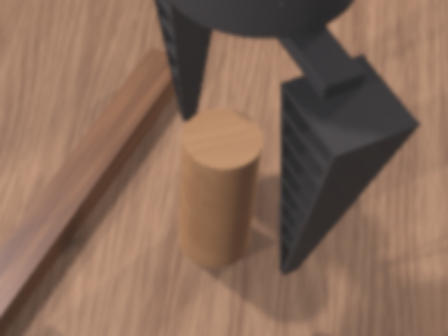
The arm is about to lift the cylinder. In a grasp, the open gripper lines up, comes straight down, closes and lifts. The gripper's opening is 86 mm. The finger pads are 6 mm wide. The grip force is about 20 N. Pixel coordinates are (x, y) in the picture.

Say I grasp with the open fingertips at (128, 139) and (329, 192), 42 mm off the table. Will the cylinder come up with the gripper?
Yes
